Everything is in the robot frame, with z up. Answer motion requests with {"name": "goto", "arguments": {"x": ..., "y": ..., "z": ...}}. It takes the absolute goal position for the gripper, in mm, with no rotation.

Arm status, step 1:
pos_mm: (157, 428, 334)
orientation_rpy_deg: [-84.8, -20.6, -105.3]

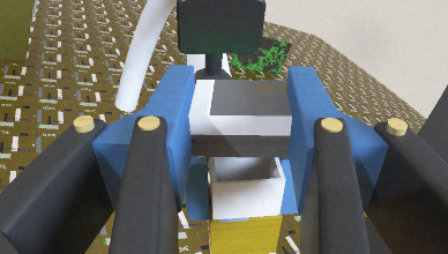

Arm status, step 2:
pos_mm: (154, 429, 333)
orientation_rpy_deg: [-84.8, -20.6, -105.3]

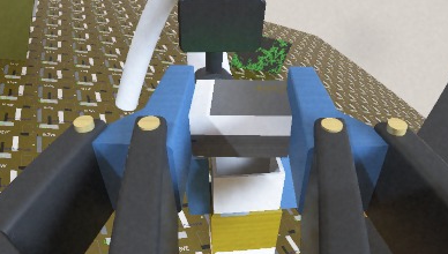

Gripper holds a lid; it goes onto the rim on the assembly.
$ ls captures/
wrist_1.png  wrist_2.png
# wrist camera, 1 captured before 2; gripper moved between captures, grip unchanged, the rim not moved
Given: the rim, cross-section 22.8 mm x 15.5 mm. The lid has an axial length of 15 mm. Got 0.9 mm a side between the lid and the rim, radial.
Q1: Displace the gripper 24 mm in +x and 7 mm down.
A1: {"name": "goto", "arguments": {"x": 178, "y": 429, "z": 326}}
